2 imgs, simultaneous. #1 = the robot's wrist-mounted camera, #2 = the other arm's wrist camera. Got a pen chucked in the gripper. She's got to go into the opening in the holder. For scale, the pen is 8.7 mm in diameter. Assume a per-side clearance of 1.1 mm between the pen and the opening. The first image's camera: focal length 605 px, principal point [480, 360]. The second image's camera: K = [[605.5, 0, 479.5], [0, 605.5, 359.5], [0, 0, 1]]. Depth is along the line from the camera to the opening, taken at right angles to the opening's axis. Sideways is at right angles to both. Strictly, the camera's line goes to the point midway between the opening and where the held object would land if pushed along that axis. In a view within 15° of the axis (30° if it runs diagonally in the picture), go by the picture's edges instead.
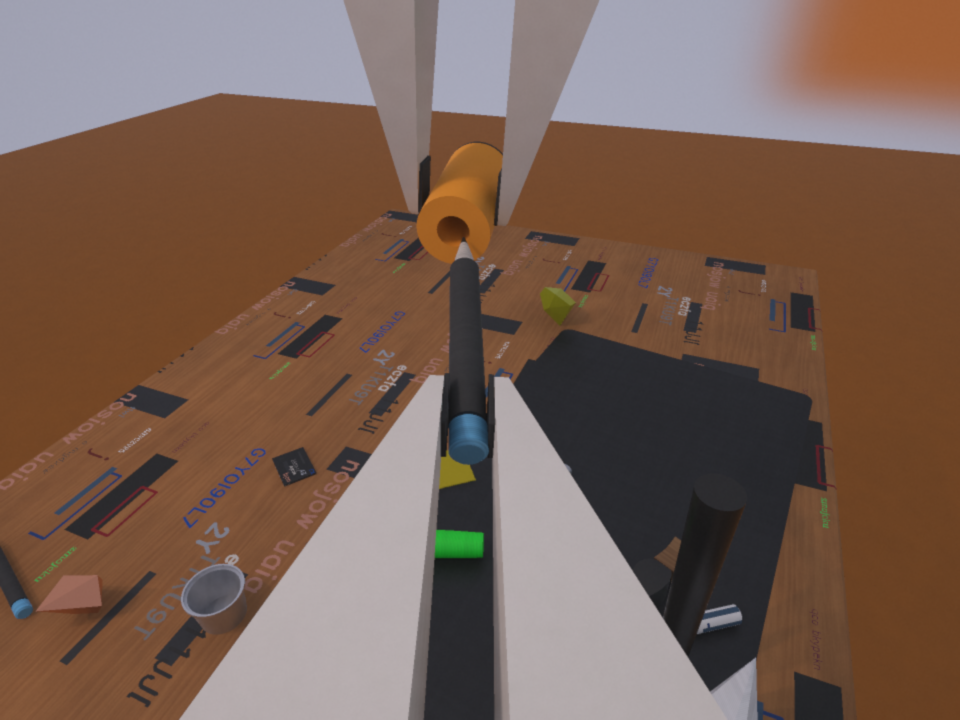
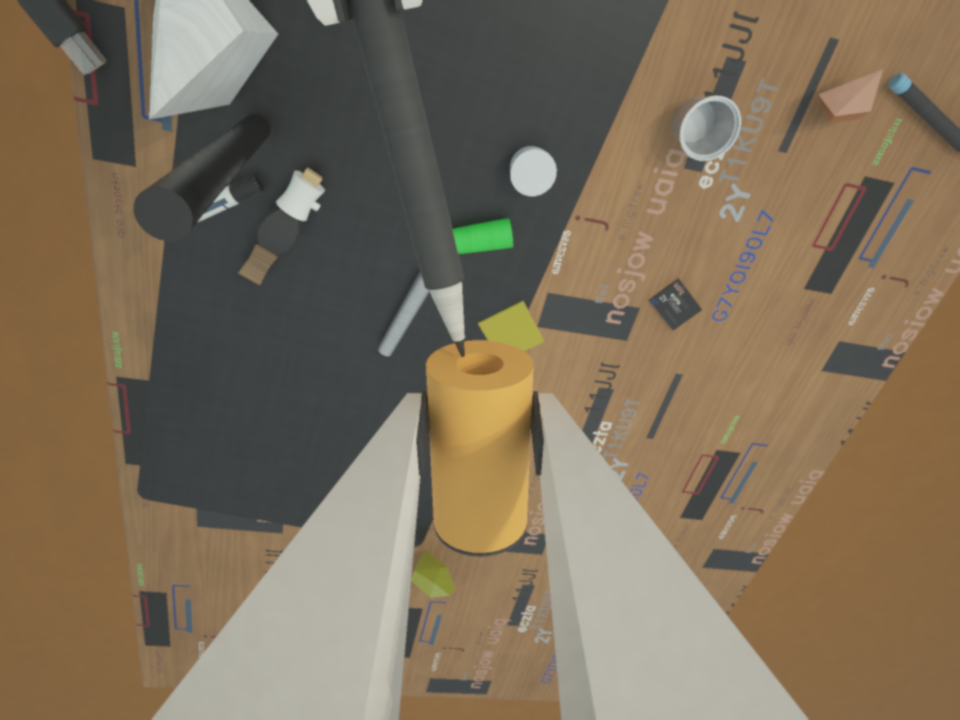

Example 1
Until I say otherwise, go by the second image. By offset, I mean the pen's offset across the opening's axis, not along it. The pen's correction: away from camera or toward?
Toward the camera.
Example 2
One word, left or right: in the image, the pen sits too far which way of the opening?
left
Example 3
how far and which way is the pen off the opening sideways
3.8 mm left
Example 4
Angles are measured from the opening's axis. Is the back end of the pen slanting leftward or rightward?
It slants leftward.
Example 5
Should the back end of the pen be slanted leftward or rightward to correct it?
It should be slanted rightward.
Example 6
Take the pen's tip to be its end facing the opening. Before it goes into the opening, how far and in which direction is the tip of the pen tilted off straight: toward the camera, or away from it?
2° toward the camera
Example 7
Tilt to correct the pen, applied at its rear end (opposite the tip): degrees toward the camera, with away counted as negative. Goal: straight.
2°
